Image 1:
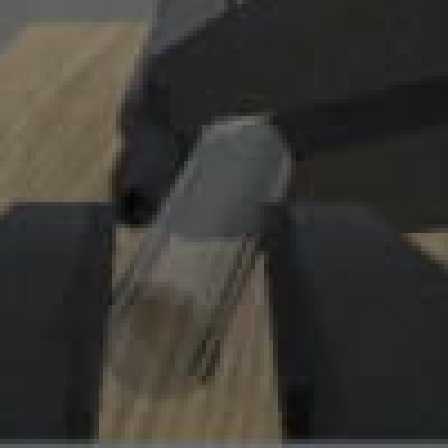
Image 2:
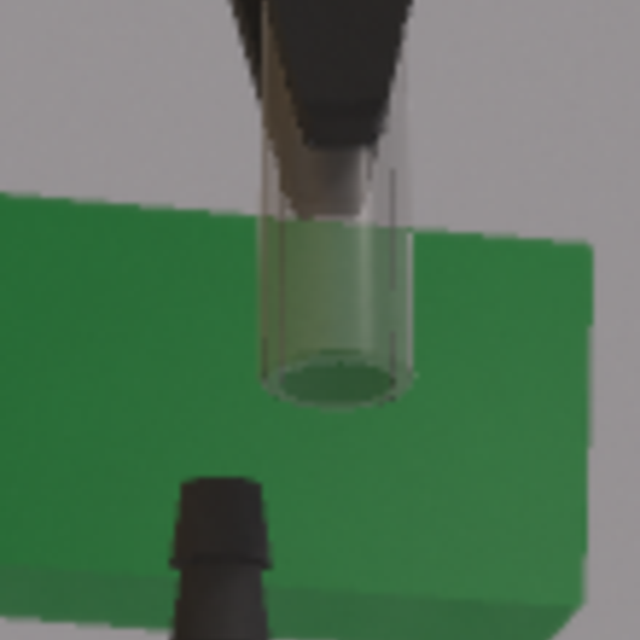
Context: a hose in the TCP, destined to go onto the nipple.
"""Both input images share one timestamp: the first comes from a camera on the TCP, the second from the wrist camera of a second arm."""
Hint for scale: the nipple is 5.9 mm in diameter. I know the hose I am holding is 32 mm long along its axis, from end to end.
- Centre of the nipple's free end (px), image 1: (133, 206)
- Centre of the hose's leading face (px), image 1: (243, 160)
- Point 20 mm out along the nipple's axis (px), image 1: (99, 315)
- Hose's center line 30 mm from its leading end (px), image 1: (164, 329)
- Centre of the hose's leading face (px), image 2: (337, 383)
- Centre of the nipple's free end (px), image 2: (221, 485)
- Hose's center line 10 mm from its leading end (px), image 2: (335, 217)
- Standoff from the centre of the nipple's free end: 3 mm
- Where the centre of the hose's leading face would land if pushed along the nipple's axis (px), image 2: (337, 444)
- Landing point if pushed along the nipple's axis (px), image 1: (246, 145)

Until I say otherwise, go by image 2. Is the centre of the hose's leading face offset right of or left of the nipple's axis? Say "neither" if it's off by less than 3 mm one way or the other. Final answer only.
Right

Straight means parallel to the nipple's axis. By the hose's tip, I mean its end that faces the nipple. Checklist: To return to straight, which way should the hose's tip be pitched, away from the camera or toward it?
The tip should be pitched 7° away from the camera.

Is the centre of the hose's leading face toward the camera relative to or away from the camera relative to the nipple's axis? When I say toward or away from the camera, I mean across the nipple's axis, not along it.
Toward

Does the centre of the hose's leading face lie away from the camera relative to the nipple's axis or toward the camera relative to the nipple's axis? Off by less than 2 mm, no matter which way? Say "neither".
Toward

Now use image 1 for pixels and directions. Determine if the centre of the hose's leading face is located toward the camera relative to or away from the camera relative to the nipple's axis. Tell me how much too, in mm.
Toward, 8 mm

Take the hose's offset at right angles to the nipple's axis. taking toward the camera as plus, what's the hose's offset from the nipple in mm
+8 mm

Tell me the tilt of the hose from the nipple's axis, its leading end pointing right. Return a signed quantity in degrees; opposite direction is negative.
7
